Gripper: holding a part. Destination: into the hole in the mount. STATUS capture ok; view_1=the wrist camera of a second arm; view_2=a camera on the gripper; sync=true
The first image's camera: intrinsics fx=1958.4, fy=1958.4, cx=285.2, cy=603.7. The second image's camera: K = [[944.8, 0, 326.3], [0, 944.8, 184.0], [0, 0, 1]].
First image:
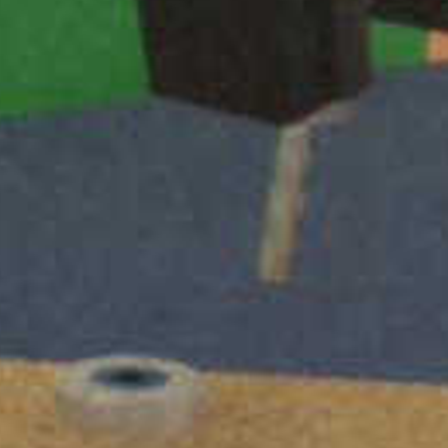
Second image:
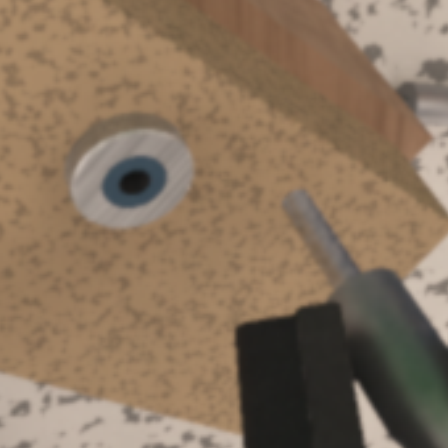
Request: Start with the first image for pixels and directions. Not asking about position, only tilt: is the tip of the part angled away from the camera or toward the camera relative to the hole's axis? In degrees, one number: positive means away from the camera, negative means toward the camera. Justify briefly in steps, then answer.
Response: If it were straight, the part would be seen about 76° from end-on
It's seen about 75° from end-on
Its back end leans 76 - 75 = 1° toward the camera, so its tip points away from the camera
=> 1

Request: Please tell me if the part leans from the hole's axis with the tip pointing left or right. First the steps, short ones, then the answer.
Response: Tip at (273, 277)
10 mm back along its center line: (287, 186)
If it were straight, that would be at (277, 185)
The difference has a component of 10.1 px right
At about 9.37 px/mm, that's 10.1 / 9.37 = 1.1 mm
Its back end leans asin(1.1 / 10) = 6° that way, so its tip points left
=> left

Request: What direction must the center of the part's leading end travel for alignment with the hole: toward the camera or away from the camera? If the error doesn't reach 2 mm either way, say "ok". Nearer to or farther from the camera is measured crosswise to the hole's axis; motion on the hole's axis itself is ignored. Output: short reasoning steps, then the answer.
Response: The first image: tip at (273, 277), hole at (130, 377)
The second image: tip at (293, 197), hole at (134, 182)
Let g be the gap along the axis, d the offset away from the first image's camera, and s the offset to the right in the first image
s ≈ 14.9 mm
In the first image it looks 11.2 mm out along the axis: 0.95 g + 0.3 d - 0.01 s = 11.2
In the second image it looks 17.6 mm across the axis (right is positive): 0.79 d + 0.61 s = 17.6
Solving: g = 8.5 mm, d = 10.8 mm
=> toward
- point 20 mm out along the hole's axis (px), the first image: (133, 187)
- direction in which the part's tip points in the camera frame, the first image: [-0.16, 0.90, 0.41]
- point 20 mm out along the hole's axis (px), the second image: (181, 290)
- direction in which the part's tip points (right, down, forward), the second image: [-0.46, -0.66, 0.59]
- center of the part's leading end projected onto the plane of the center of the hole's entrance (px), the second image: (269, 158)
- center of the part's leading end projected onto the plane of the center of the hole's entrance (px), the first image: (269, 353)
